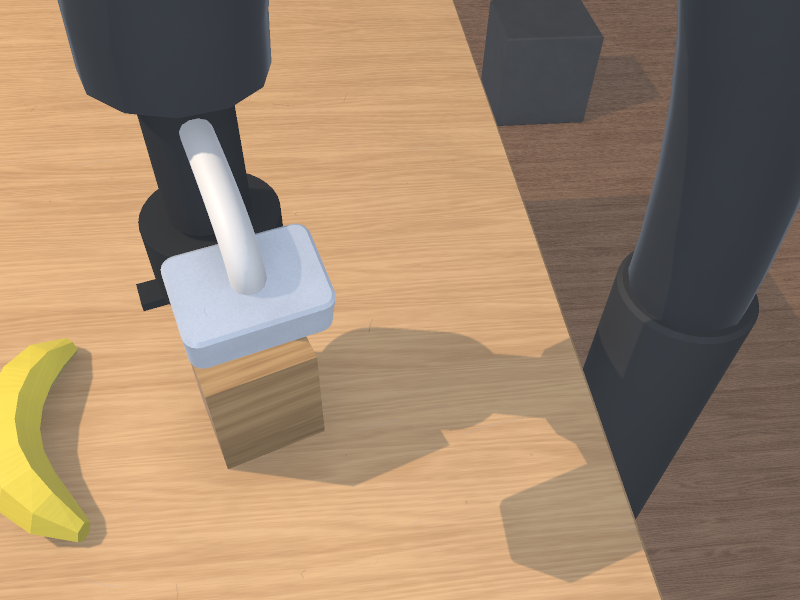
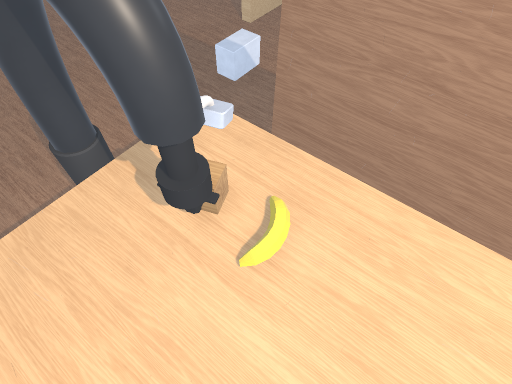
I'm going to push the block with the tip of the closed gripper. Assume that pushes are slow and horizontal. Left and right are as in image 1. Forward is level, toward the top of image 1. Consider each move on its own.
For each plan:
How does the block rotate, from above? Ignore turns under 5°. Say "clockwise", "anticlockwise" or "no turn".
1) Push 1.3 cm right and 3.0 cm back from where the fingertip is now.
no turn
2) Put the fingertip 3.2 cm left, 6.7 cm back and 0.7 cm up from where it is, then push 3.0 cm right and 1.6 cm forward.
no turn
